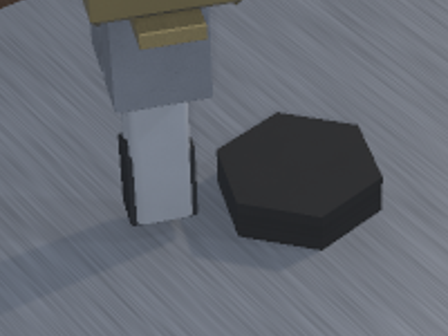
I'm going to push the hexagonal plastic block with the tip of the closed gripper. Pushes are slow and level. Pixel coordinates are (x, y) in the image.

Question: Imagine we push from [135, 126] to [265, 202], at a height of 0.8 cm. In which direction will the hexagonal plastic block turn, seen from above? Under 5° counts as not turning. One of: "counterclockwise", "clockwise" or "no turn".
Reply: counterclockwise
